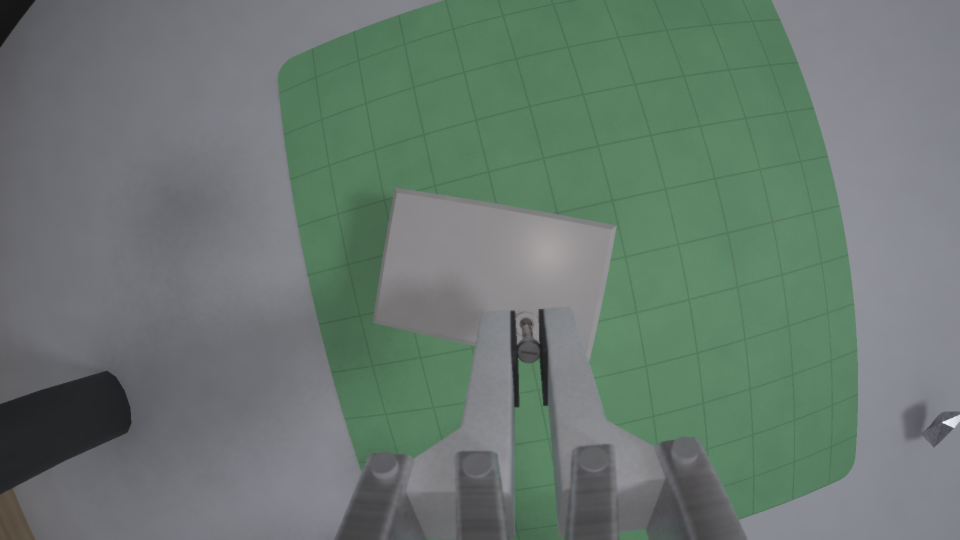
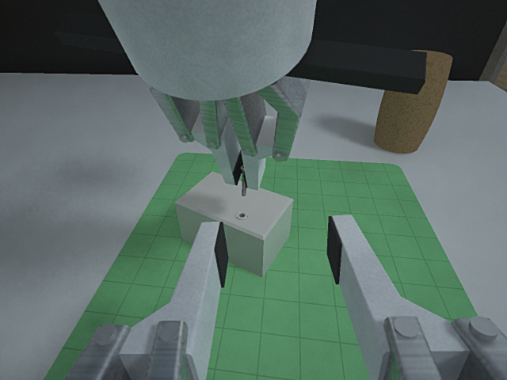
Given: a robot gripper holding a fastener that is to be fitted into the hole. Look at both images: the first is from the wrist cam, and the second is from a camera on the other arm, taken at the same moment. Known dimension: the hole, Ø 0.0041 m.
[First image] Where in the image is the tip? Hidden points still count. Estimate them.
[527, 329]
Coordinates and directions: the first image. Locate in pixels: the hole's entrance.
[525, 324]
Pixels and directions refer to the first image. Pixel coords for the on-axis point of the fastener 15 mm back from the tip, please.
[528, 343]
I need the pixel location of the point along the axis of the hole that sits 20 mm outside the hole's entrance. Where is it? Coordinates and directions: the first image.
[521, 336]
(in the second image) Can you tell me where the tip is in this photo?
[243, 195]
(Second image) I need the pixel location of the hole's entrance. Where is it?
[241, 214]
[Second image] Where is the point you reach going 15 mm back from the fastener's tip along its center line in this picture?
[244, 177]
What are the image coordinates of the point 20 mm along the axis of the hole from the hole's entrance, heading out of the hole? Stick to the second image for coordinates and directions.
[241, 192]
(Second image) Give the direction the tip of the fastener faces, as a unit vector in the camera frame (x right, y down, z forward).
[-0.02, 0.73, 0.68]
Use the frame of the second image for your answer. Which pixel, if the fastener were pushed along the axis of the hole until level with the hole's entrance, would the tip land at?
[244, 213]
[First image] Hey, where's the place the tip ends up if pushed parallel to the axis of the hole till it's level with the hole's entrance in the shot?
[529, 319]
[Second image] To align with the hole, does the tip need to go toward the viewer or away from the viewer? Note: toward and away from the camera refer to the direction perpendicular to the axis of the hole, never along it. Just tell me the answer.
Toward
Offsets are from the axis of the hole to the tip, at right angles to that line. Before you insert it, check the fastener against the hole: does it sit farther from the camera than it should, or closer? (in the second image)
Farther
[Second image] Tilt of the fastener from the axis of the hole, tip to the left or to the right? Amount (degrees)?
2° left
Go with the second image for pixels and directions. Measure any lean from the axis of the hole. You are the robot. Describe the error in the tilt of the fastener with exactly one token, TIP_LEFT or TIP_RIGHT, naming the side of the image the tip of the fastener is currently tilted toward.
TIP_LEFT
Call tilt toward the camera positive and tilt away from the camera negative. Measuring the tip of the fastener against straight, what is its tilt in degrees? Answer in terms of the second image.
-5°
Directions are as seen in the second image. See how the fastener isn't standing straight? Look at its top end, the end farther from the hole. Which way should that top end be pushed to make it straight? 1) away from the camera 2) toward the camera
1
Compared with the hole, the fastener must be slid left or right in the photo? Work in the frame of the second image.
Left
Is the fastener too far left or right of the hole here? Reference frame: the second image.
right
